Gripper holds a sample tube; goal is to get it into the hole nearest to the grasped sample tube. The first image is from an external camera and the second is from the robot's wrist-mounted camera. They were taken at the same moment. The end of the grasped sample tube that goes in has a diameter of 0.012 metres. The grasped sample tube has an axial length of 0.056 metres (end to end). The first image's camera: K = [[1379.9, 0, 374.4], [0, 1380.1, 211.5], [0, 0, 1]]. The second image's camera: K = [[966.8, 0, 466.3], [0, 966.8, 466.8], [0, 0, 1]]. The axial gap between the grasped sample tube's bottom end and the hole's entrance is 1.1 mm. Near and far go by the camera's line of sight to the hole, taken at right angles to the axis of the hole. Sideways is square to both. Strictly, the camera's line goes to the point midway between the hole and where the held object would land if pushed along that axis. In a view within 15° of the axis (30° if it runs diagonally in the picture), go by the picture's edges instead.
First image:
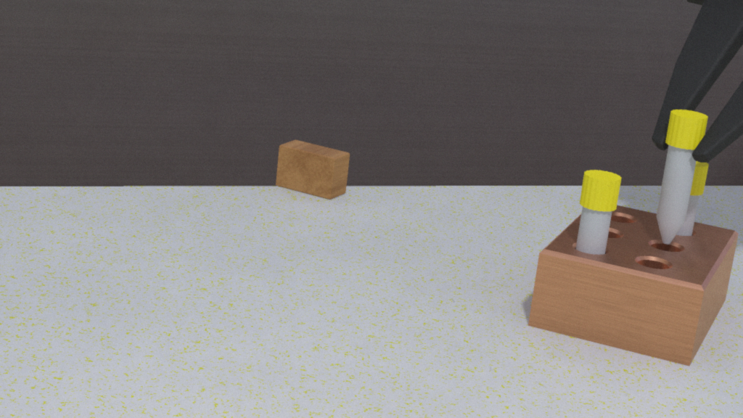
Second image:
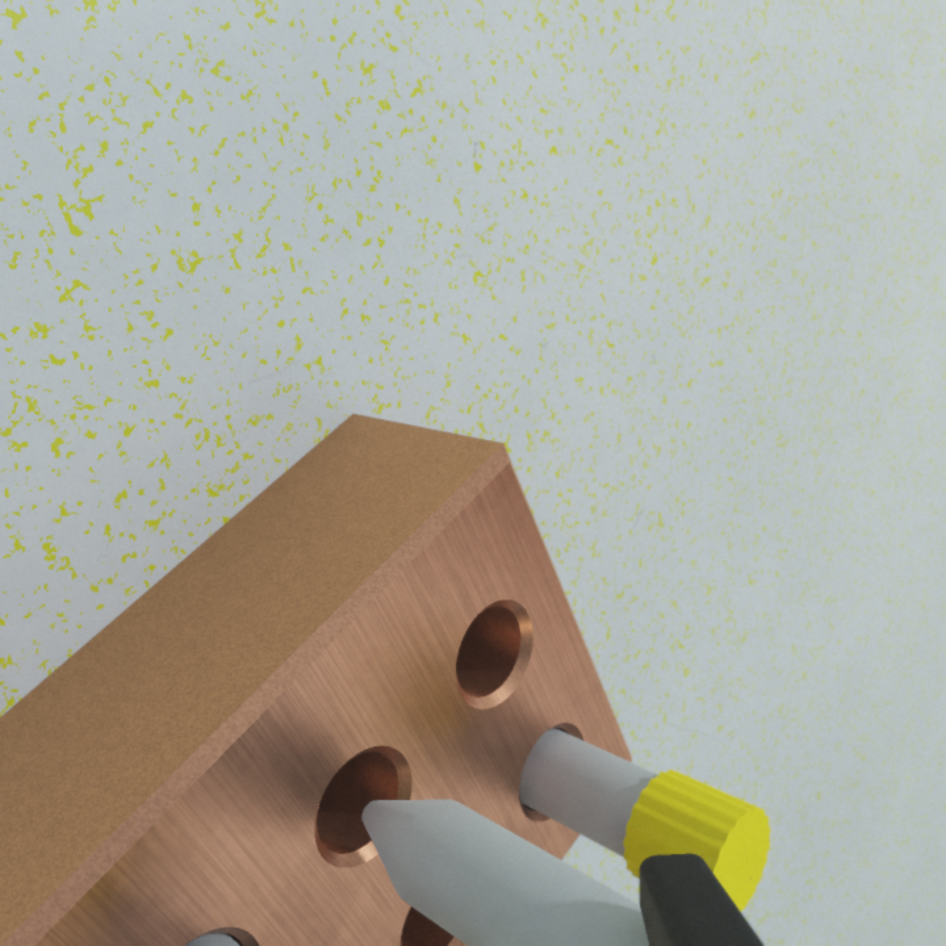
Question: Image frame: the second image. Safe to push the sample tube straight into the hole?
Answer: Yes. It's lined up and straight, so slide it straight in.
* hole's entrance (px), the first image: (666, 245)
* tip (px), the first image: (666, 242)
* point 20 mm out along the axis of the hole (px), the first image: (674, 200)
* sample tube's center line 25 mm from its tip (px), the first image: (676, 186)
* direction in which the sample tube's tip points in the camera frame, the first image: [-0.10, 0.95, 0.30]
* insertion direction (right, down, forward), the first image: [-0.11, 0.95, 0.30]
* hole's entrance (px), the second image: (365, 806)
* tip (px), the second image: (371, 812)
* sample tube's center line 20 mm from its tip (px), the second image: (491, 888)
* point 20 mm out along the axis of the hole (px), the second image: (483, 881)
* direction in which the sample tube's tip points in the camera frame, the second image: [-0.71, -0.16, 0.69]
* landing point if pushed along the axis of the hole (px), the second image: (365, 808)
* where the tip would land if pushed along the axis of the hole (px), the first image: (665, 245)
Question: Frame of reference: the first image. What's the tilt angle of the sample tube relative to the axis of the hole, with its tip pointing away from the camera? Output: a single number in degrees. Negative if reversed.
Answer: 0
